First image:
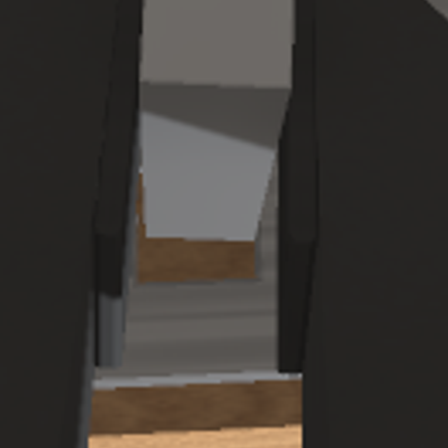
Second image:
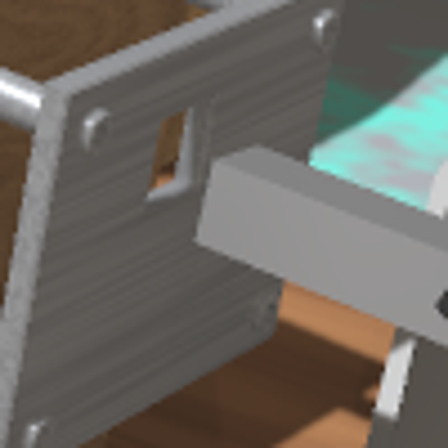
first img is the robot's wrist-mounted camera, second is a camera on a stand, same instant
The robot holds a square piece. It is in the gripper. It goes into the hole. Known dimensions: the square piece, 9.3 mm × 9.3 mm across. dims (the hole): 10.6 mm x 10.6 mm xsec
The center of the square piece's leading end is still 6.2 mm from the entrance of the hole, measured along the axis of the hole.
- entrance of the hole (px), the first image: (195, 220)
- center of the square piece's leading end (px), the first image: (202, 186)
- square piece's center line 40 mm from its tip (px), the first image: (214, 54)
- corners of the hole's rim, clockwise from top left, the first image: (135, 165), (252, 161), (257, 276), (137, 281)
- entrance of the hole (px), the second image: (180, 156)
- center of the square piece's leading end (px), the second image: (225, 192)
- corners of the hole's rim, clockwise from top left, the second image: (163, 123), (215, 99), (197, 189), (145, 214)
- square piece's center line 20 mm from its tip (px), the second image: (392, 260)
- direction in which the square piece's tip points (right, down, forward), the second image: [-0.77, -0.31, 0.56]
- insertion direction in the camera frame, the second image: [-0.77, -0.32, 0.55]
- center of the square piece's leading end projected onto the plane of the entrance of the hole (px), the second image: (175, 172)
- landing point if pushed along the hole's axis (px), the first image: (201, 202)

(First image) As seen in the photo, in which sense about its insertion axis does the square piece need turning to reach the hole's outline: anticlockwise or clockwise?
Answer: anticlockwise

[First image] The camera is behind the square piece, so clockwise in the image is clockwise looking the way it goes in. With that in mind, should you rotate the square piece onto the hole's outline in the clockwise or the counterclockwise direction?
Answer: Rotate it in the counterclockwise direction.

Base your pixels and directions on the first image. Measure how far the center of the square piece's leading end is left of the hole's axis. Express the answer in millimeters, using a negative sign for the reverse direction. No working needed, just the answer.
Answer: -0.5

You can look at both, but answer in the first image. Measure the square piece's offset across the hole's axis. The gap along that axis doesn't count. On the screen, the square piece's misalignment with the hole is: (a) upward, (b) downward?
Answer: (a) upward

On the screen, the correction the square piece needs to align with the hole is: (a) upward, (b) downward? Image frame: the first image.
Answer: (b) downward
